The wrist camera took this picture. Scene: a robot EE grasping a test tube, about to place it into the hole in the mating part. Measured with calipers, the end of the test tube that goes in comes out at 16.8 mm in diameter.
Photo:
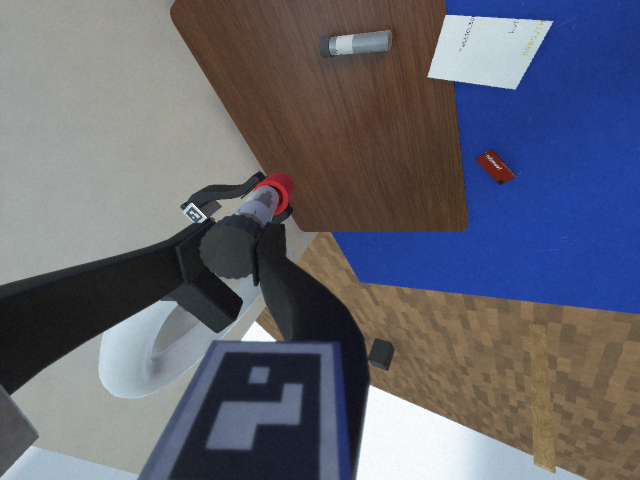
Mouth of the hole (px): (270, 198)
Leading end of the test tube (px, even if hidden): (266, 198)
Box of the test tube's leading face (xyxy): [254, 186, 277, 209]
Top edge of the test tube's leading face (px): (265, 186)
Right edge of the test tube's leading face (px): (277, 197)
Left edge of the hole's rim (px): (258, 198)
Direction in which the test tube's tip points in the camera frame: [-0.06, -0.40, 0.91]
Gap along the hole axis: 18.0 mm
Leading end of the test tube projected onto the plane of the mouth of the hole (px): (271, 192)
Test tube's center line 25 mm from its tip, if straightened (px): (256, 208)

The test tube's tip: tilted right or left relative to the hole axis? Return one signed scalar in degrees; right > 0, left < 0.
-4

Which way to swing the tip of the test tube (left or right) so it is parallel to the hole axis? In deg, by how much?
4 deg right

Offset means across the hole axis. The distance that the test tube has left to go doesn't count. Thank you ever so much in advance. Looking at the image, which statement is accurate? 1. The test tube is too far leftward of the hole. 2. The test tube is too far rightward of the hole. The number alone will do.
2

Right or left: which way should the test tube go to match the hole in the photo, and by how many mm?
Left, 1.3 mm

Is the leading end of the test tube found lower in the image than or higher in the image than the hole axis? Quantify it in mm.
4.5 mm higher

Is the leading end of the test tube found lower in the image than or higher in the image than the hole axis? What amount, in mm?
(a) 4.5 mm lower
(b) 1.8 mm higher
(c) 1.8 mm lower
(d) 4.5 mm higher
d

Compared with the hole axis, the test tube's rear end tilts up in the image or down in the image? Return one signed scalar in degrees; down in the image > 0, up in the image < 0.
0
